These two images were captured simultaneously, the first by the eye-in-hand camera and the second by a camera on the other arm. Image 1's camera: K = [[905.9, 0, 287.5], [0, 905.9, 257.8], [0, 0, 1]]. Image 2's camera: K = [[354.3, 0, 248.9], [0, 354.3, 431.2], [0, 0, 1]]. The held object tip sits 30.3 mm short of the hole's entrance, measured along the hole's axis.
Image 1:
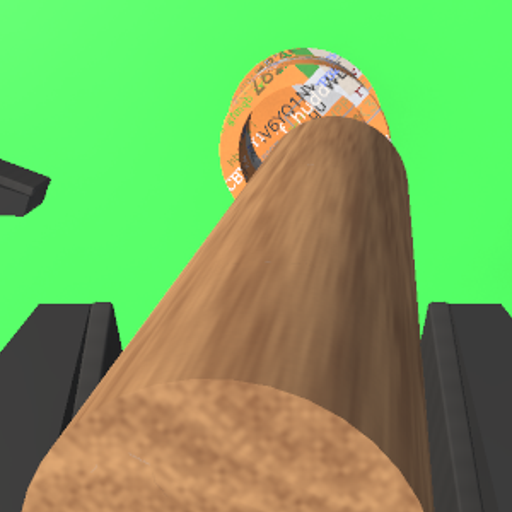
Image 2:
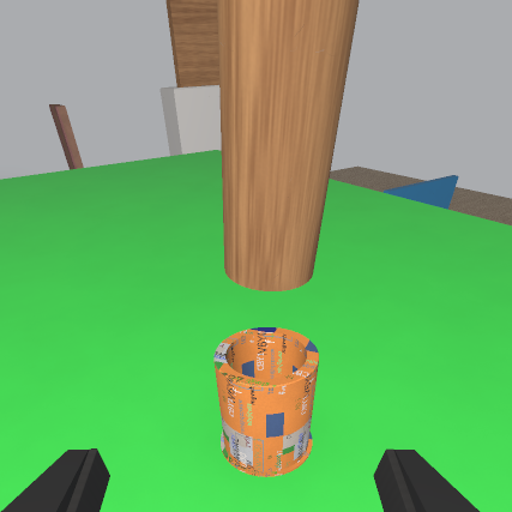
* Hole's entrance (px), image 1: (305, 152)
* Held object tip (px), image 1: (334, 189)
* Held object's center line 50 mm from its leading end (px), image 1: (314, 257)
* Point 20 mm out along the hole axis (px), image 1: (305, 165)
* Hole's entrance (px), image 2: (266, 353)
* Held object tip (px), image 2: (268, 268)
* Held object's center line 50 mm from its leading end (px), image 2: (283, 63)
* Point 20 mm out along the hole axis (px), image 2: (266, 305)
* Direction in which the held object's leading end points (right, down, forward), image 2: [-0.03, 0.64, 0.77]
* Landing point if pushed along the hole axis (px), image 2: (268, 344)
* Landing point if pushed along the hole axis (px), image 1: (329, 166)
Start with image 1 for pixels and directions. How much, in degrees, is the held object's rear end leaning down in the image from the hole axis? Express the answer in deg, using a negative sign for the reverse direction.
2
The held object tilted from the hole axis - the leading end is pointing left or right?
Right
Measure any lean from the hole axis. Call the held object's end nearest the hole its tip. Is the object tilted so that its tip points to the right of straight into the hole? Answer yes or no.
yes
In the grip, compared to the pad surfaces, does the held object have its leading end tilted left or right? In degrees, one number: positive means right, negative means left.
7
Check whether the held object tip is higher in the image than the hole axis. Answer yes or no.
No
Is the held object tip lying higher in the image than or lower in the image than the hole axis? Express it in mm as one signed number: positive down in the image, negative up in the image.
3.5
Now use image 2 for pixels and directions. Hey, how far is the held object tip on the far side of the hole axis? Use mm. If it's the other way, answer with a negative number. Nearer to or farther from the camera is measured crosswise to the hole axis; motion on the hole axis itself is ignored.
6.9
